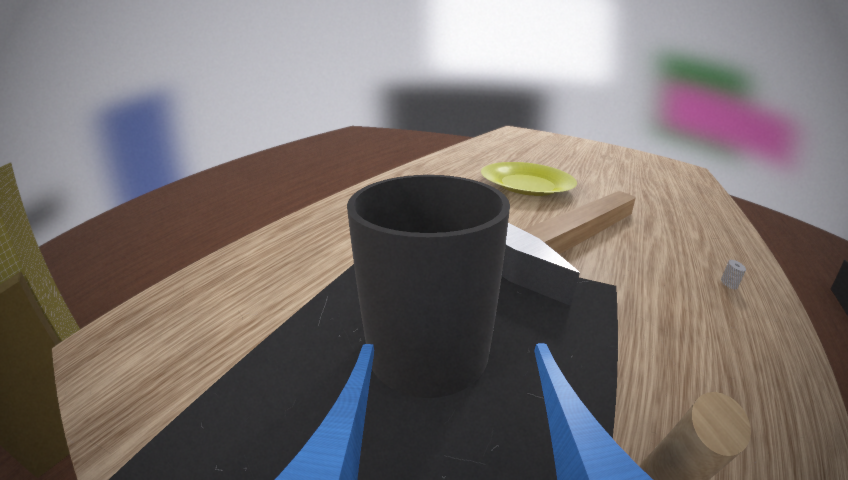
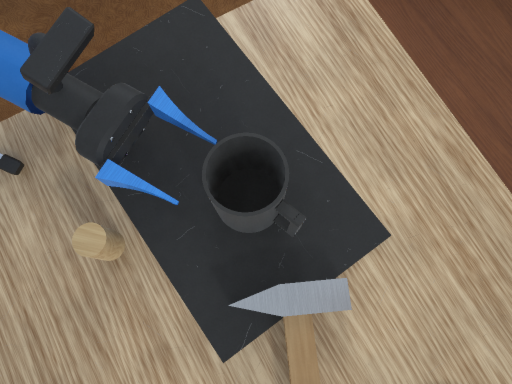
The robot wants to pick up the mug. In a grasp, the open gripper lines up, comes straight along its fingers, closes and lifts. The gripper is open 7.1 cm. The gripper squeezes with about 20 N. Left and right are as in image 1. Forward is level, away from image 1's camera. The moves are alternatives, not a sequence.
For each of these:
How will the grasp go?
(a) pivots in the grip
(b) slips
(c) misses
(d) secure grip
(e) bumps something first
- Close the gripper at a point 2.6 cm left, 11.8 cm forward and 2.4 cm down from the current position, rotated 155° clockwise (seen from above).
c
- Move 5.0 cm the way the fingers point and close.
e
